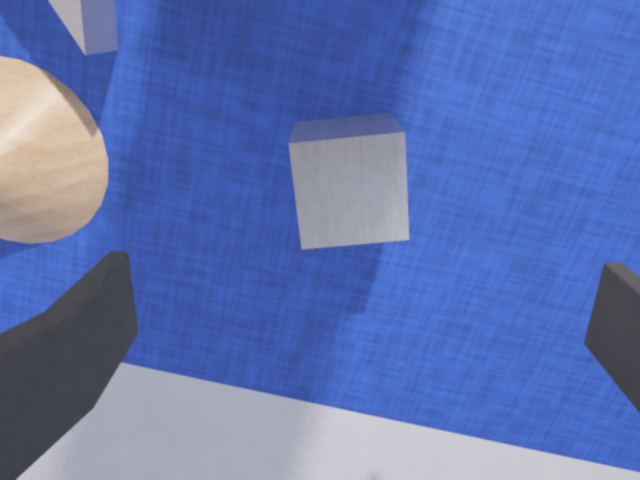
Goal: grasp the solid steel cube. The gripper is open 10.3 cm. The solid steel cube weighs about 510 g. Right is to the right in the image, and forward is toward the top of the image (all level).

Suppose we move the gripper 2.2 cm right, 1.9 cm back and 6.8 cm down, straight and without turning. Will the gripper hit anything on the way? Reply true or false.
false

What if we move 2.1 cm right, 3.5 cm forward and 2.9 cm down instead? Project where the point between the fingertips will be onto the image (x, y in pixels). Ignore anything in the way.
[445, 116]

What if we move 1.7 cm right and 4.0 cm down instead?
[414, 233]

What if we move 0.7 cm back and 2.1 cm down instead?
[357, 282]
